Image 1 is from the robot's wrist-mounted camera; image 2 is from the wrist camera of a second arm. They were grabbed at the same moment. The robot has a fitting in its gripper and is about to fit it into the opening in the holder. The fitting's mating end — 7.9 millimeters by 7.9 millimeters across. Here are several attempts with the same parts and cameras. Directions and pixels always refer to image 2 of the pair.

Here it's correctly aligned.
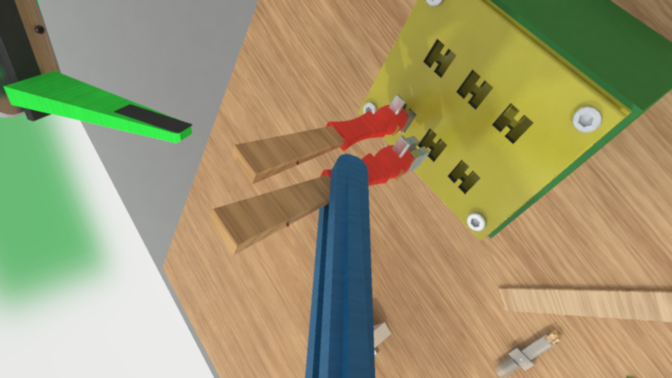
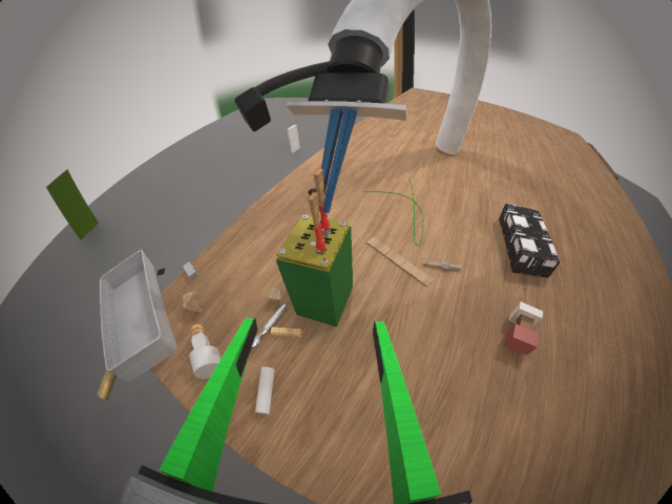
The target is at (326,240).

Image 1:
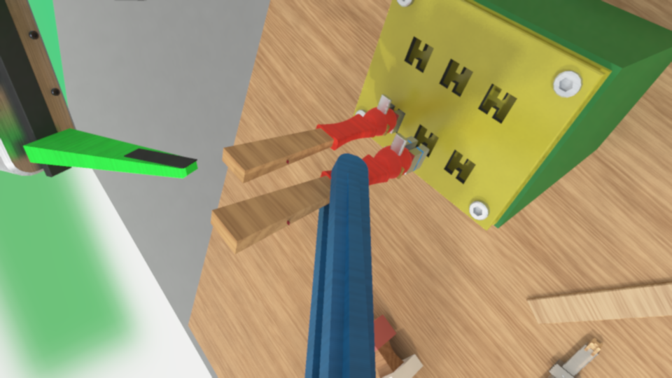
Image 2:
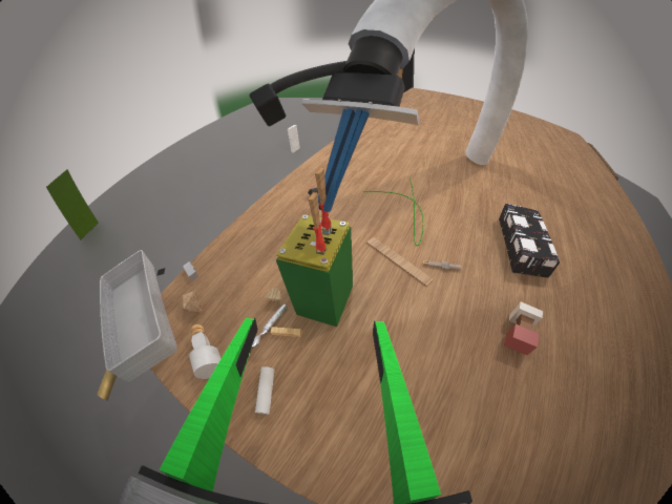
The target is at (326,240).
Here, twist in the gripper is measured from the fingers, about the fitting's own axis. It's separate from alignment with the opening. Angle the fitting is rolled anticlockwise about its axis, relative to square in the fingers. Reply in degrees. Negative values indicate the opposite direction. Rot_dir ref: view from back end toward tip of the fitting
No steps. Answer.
9
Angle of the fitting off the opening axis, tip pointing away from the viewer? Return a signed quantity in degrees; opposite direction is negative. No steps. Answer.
0
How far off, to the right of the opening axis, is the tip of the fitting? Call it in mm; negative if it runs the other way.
1.4

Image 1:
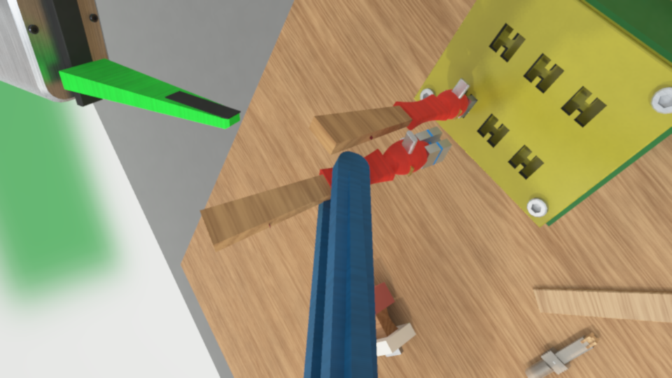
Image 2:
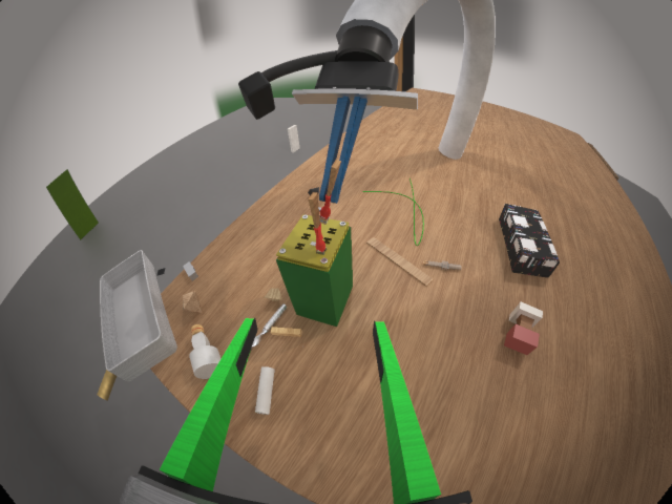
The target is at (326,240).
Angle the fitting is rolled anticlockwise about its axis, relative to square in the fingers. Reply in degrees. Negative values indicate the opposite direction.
-1
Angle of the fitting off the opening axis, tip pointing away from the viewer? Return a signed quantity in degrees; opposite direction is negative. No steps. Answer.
15
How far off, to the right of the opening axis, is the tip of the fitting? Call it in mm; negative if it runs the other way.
-0.7

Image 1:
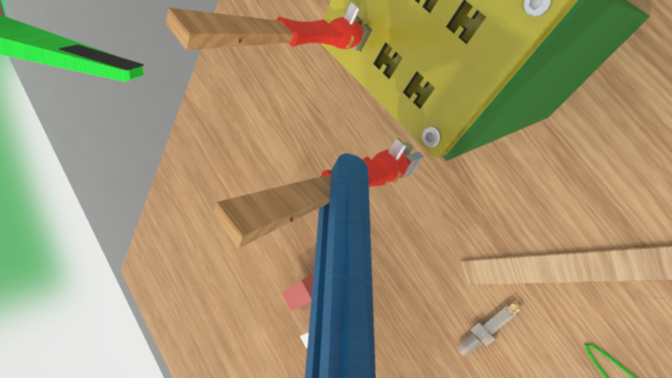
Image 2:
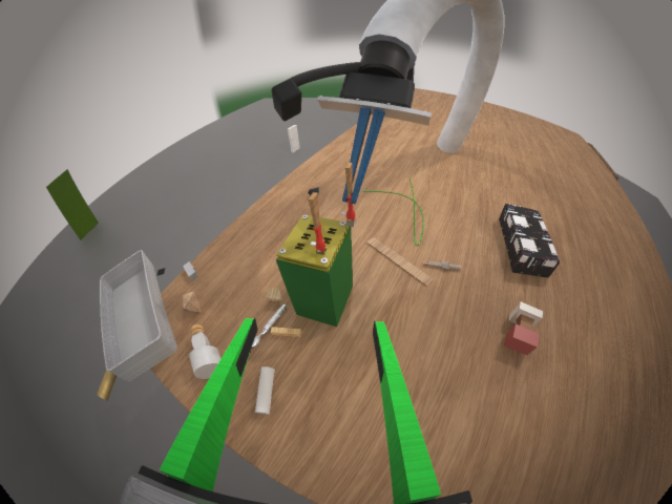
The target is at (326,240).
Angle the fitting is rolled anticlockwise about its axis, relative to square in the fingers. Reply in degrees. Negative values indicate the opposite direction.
5
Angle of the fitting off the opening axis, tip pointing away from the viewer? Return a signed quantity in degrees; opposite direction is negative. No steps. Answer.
0
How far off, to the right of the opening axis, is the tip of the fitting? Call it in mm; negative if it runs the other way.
27.3

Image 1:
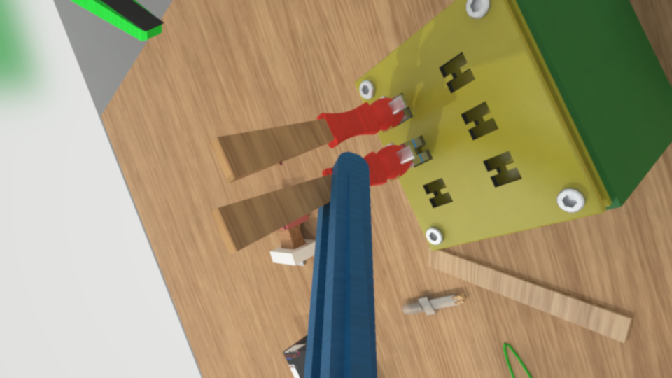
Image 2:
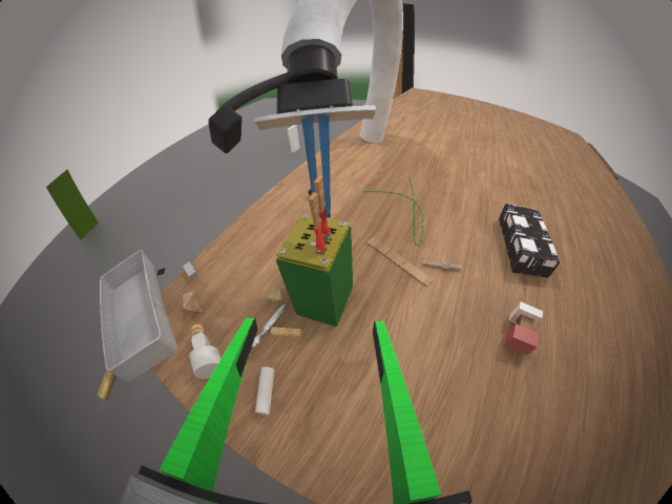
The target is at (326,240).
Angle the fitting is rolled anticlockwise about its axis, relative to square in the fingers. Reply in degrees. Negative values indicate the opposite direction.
-23
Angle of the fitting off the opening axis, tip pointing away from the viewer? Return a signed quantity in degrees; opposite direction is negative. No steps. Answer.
0
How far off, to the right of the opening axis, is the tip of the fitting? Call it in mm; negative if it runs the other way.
-0.4

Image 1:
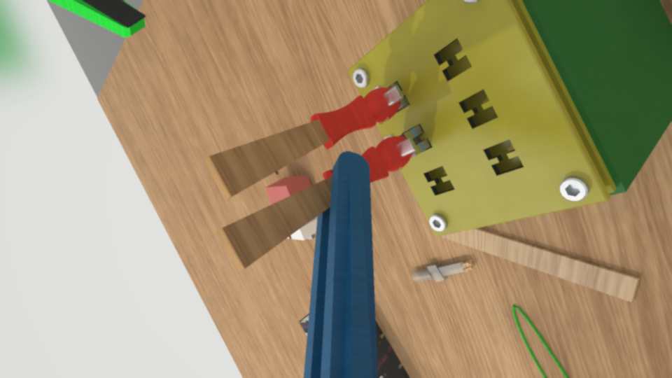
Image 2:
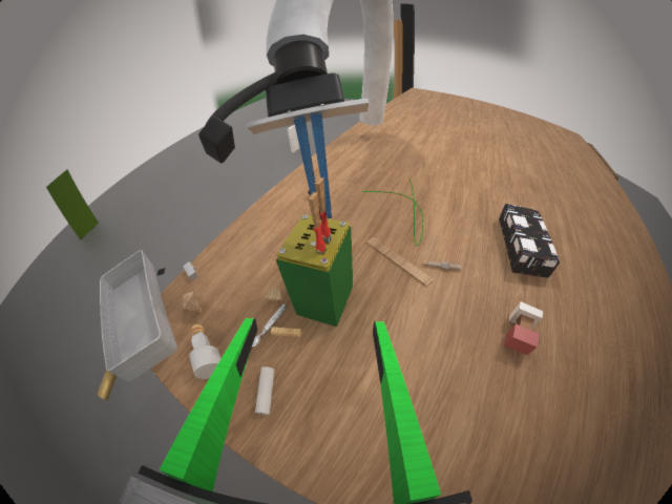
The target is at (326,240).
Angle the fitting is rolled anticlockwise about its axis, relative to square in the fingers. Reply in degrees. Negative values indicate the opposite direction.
-24
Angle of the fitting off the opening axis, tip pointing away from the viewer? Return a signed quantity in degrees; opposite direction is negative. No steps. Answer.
0
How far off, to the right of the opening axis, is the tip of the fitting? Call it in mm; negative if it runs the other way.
-0.1
